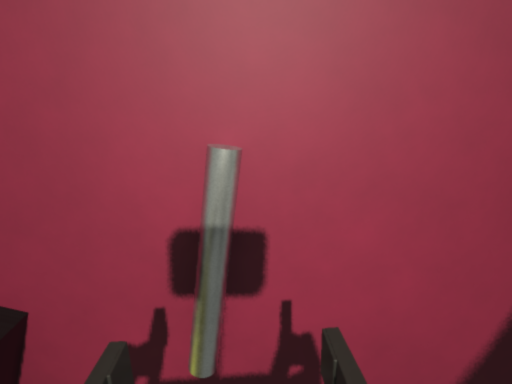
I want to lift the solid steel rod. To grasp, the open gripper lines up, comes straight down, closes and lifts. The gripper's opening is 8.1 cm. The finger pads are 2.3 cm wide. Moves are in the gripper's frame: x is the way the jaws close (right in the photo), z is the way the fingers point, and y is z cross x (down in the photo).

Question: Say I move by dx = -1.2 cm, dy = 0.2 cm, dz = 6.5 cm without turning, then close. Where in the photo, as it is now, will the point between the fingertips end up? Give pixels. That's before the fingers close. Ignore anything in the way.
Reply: (211, 279)

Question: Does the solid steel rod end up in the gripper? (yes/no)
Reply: no

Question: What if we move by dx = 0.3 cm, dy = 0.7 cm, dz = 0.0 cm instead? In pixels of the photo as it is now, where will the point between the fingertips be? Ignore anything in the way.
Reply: (235, 368)

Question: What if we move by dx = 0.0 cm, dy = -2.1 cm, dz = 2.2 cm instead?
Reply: (226, 284)
